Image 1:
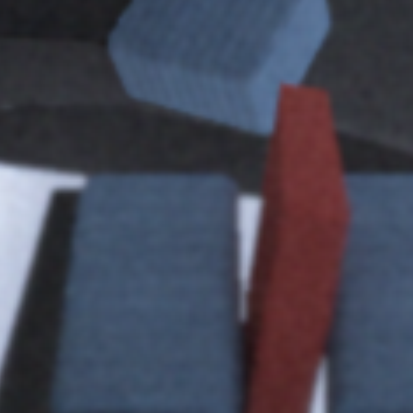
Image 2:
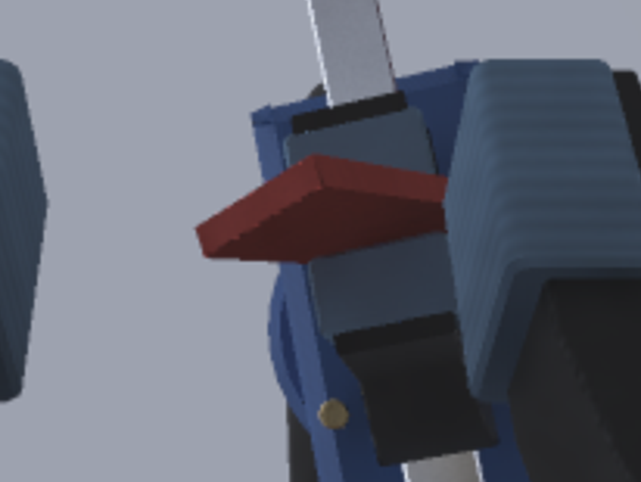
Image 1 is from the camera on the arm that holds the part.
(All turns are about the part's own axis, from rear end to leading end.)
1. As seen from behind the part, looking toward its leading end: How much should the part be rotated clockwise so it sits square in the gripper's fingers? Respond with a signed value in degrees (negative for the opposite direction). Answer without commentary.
-10
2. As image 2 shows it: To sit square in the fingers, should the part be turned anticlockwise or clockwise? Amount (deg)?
clockwise, 10°
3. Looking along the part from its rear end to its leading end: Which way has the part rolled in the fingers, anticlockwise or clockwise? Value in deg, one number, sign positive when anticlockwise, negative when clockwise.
-10
